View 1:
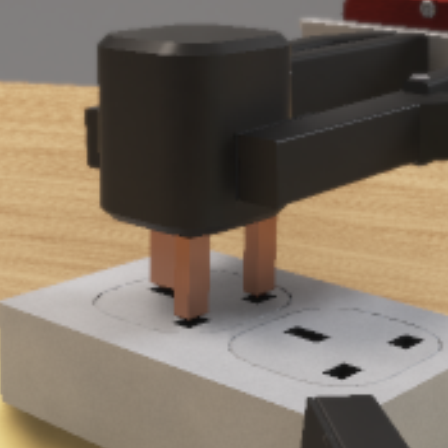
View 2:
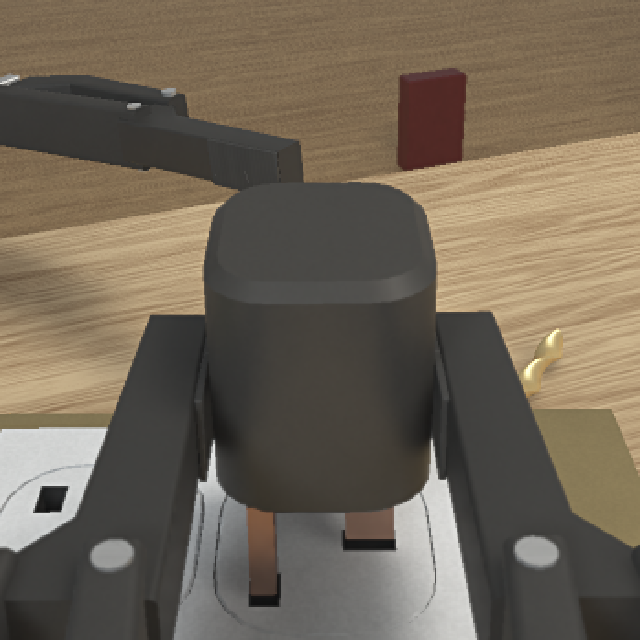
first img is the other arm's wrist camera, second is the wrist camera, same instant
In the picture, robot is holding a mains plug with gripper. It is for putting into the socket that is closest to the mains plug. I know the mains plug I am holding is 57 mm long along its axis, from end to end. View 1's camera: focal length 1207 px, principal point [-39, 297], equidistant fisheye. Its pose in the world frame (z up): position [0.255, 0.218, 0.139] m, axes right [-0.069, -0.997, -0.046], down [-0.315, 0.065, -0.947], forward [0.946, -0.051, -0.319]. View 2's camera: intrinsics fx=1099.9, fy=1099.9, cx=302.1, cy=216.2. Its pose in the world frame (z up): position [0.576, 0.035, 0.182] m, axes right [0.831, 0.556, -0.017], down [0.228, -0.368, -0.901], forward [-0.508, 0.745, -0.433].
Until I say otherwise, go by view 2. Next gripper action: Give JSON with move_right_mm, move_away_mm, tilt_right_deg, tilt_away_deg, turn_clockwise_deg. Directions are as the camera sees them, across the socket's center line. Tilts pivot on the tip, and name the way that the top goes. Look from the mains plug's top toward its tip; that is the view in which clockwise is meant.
{"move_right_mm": 0.0, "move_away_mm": -0.2, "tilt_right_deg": 0, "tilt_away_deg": 0, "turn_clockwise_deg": 0}
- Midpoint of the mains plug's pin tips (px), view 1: [193, 293]
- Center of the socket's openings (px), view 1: [193, 299]
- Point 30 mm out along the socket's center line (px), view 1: [195, 165]
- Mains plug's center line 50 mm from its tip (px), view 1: [194, 66]
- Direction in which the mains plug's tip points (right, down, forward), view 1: [0.04, 0.95, 0.32]
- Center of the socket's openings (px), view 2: [324, 540]
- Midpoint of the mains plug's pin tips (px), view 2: [324, 533]
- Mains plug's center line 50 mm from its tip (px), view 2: [319, 270]
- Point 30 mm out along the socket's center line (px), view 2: [322, 391]
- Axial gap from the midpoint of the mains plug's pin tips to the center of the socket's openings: 0.14 cm
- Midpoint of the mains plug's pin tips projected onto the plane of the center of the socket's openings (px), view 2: [324, 539]
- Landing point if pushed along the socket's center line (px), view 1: [193, 299]
